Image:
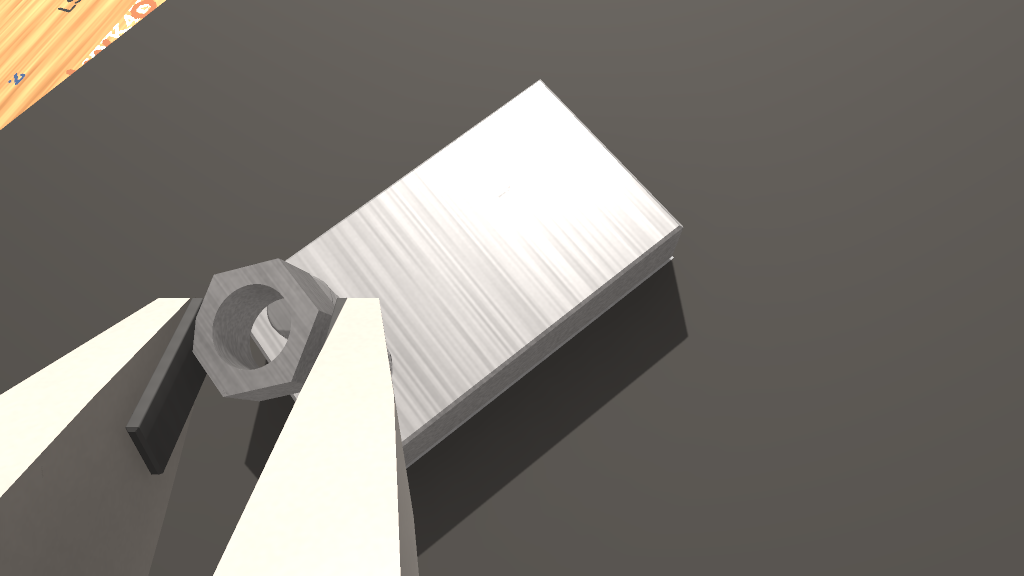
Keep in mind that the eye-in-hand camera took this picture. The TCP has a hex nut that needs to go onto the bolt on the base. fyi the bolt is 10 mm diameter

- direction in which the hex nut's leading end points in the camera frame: [0.21, 0.22, 0.95]
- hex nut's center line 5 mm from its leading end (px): (266, 331)

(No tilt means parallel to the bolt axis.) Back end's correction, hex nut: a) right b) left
a
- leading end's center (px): (285, 336)
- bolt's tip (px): (298, 305)

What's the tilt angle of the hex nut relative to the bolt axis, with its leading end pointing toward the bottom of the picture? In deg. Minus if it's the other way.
-6
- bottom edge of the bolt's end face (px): (295, 337)

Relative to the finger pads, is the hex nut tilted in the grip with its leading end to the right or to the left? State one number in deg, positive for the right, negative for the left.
12
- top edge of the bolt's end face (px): (301, 273)
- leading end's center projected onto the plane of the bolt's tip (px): (293, 342)

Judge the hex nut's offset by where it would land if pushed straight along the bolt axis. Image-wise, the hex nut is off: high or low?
Low

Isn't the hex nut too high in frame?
No
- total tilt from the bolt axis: 10°
